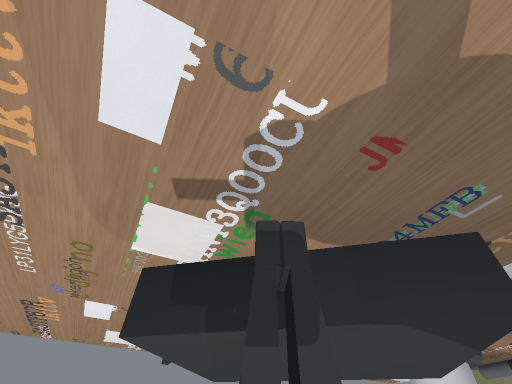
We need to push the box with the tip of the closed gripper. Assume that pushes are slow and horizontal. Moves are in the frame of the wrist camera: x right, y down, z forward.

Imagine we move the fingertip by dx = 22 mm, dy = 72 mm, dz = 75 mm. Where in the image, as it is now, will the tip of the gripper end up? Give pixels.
(299, 318)

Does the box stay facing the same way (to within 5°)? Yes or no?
Yes

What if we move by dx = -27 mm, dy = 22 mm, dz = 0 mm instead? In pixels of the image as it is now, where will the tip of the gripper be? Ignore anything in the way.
(214, 285)

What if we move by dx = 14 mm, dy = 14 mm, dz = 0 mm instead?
(312, 267)
